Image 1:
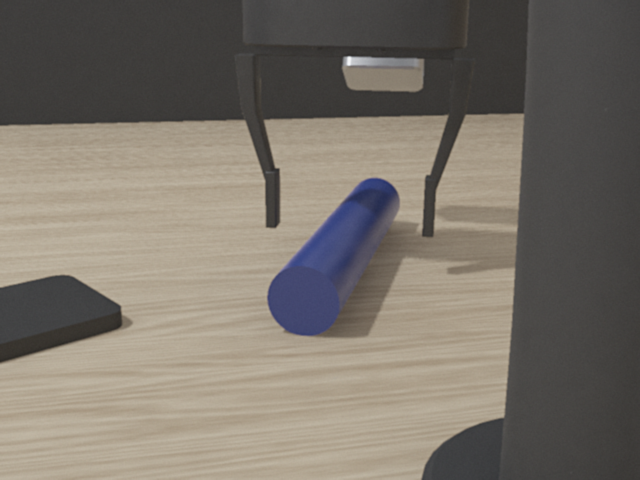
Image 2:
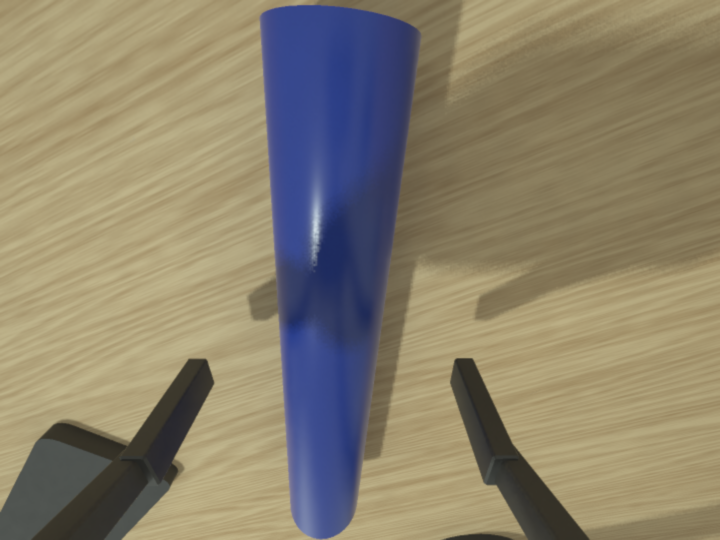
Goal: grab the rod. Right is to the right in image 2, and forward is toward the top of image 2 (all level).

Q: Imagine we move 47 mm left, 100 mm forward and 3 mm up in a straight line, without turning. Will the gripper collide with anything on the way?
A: Yes
